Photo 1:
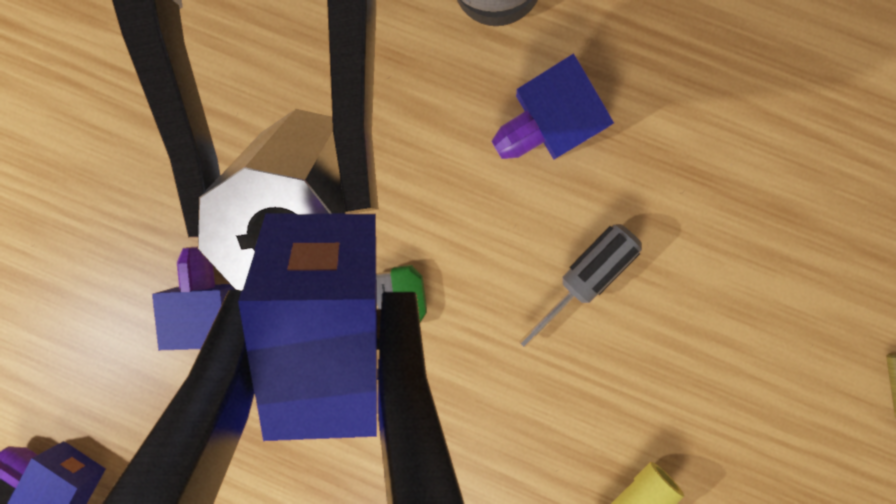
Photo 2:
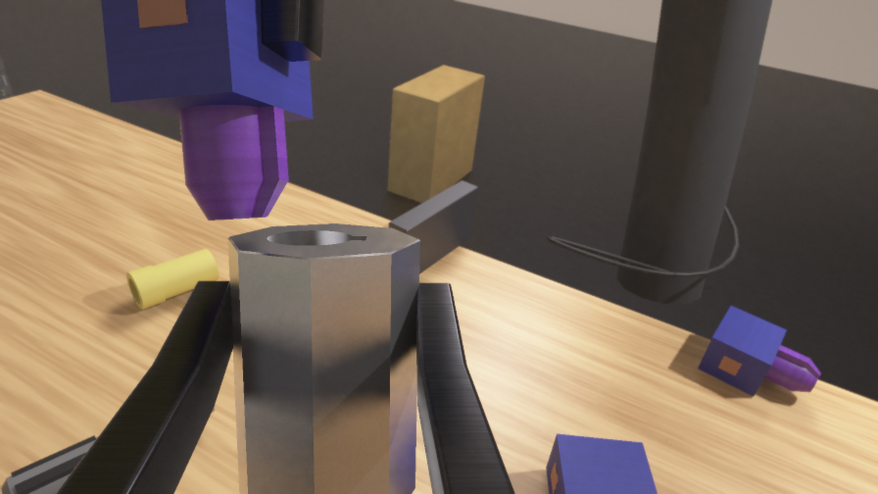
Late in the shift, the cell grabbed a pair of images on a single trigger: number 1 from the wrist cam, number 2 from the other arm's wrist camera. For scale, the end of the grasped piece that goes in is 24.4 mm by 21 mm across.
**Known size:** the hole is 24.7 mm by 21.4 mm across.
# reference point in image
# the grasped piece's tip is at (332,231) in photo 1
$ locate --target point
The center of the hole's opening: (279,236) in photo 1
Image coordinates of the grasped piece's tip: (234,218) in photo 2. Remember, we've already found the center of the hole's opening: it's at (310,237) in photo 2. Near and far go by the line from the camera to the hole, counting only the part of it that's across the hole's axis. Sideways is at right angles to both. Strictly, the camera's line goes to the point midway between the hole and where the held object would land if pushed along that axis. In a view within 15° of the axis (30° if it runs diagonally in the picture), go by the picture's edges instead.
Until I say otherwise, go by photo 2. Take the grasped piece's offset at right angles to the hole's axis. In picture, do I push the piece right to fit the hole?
Yes
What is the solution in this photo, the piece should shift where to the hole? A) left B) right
B
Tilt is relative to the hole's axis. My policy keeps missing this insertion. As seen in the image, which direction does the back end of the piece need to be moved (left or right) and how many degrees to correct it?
Right, 2.5 degrees
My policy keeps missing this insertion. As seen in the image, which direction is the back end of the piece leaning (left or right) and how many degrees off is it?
Left, 2.5 degrees
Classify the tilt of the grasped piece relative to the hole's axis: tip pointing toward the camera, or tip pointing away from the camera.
toward
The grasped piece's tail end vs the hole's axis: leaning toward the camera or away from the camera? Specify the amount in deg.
7.7° away
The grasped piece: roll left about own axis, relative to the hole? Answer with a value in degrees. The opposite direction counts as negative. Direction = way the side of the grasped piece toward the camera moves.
12.8
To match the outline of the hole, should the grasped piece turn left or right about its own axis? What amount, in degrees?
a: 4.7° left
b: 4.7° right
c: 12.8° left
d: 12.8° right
d
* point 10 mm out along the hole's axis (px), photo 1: (271,250)
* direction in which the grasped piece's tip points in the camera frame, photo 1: [-0.09, -0.56, 0.82]
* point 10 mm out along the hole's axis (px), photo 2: (310,198)
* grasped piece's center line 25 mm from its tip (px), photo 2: (226,117)
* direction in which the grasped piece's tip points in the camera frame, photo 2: [0.05, 1.00, 0.08]
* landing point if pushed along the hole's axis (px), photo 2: (235,236)
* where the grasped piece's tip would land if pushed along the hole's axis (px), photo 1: (334,225)
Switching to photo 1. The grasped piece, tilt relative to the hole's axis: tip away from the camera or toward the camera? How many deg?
3.0° toward
